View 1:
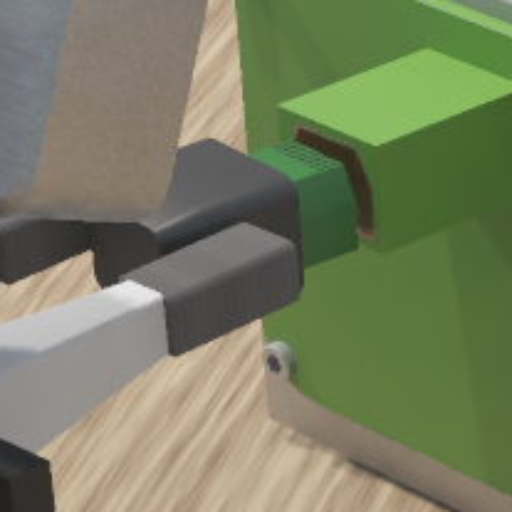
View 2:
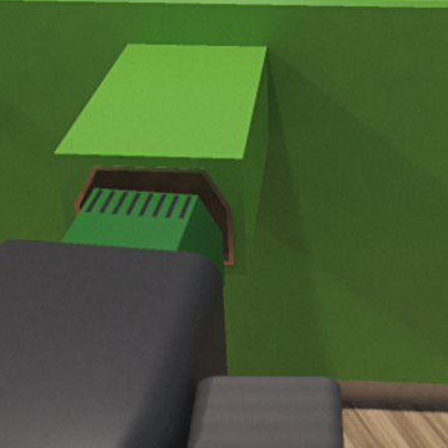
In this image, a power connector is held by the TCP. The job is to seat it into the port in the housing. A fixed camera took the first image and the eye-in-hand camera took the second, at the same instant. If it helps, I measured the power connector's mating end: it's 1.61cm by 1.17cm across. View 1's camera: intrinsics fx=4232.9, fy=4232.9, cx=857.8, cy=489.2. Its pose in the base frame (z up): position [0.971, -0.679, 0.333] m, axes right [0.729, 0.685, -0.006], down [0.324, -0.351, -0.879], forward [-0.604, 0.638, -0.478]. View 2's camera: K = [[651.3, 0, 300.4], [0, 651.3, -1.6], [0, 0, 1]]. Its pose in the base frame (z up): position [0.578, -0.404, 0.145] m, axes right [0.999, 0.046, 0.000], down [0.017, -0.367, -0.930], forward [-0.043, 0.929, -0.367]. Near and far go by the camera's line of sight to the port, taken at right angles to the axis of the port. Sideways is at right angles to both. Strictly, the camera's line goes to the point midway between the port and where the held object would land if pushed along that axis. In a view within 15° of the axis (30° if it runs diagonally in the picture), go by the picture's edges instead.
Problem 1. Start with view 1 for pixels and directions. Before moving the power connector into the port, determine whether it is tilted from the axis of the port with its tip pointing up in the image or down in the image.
down
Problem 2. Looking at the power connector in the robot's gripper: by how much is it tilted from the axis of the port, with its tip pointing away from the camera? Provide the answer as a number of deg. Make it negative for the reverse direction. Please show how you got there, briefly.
Tip at [321, 191]
30 mm back along its center line: [138, 255]
If it were straight, that would be at [146, 261]
The difference has a component of 5.3 px away from the camera
At about 4.1 px/mm, that's 5.3 / 4.1 = 1.3 mm
Its rear end leans asin(1.3 / 30) = 2° that way, so its tip points towards the camera
So: -2
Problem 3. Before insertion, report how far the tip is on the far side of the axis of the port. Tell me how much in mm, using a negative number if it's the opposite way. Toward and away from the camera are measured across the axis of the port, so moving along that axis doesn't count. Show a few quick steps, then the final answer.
View 1: tip at [321, 191], port at [329, 179]
View 2: tip at [151, 234], port at [153, 216]
Let g be the gap along the axis, d the offset away from view 1's camera, and s the offset downward in view 1
s ≈ 1.0 mm
In view 1 it looks 1.6 mm out along the axis: 0.82 g + 0.57 d = 1.6
In view 2 it looks 0.4 mm across the axis (right is positive): -0.63 d + 0.78 s = 0.4
Solving: g = 1.5 mm, d = 0.6 mm
So: 0.6
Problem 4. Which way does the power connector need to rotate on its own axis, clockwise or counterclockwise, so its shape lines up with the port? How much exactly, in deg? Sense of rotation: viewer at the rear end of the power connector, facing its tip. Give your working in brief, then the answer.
Across its tip, its midline runs from [318, 151] to [323, 230]
Matched to the port, that would run from [318, 151] to [323, 230]
So it's rolled about 0°
So: 0°
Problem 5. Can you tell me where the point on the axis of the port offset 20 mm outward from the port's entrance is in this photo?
[214, 225]
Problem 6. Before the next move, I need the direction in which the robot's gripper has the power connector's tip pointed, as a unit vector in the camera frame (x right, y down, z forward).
[0.72, -0.32, 0.61]
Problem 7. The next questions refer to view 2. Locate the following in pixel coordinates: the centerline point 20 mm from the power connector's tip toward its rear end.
[73, 404]
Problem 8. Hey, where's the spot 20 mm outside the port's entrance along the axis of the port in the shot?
[92, 379]
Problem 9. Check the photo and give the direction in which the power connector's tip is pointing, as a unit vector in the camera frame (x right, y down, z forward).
[0.10, -0.36, 0.93]
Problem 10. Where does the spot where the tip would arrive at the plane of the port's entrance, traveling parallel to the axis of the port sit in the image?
[154, 224]
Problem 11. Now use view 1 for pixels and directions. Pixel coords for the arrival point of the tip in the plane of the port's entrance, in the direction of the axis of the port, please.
[330, 187]
